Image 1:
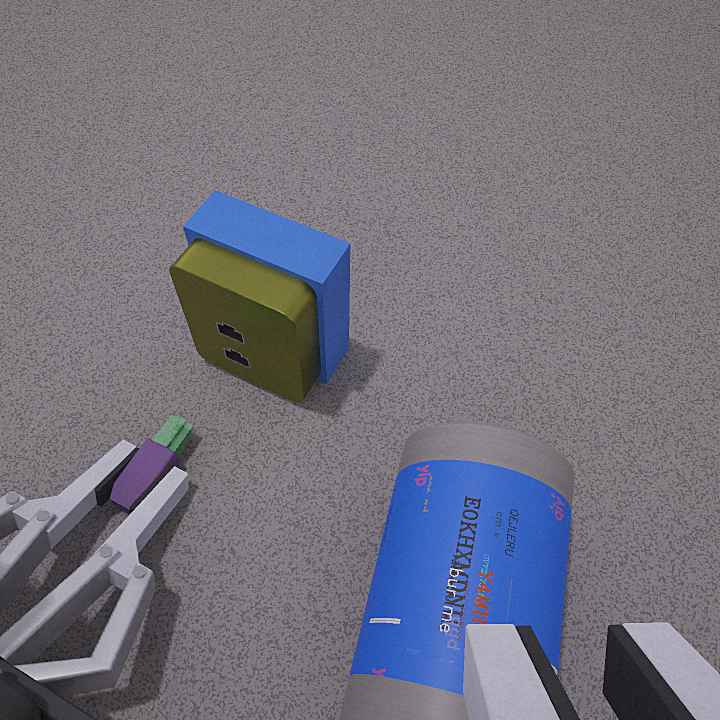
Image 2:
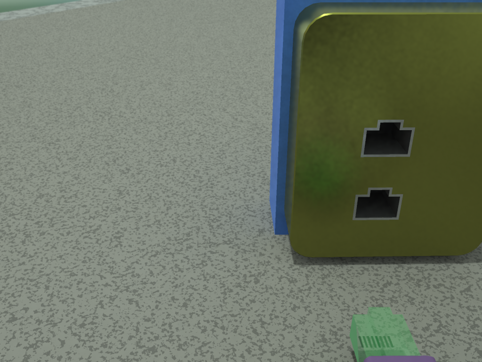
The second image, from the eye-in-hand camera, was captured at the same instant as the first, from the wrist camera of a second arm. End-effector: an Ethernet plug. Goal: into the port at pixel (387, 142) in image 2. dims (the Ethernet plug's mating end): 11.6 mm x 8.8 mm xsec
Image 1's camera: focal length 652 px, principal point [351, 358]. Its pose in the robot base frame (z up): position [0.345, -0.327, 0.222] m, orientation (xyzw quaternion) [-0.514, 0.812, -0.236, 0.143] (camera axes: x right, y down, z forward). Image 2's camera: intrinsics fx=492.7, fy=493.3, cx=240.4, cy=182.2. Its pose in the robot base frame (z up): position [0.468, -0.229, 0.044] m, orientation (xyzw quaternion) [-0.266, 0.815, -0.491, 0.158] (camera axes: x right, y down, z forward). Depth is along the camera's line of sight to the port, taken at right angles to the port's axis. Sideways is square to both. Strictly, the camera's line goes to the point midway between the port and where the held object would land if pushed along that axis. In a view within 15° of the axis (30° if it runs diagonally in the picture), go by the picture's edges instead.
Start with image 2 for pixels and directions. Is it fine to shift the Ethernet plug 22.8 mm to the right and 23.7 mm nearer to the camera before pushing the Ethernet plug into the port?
Yes. It's already straight, so go ahead.
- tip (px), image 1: [184, 422]
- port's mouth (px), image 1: [230, 333]
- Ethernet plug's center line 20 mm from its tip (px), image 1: [157, 459]
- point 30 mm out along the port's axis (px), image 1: [190, 387]
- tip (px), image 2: [375, 324]
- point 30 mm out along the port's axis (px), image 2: [427, 198]
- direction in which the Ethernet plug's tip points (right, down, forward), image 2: [-0.03, -0.47, 0.88]
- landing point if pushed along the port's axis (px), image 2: [344, 241]
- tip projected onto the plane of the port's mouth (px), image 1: [225, 364]
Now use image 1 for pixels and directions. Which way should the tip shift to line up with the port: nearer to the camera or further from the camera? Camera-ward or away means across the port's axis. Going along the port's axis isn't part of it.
nearer
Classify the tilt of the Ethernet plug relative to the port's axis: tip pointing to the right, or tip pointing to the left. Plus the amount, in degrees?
0°
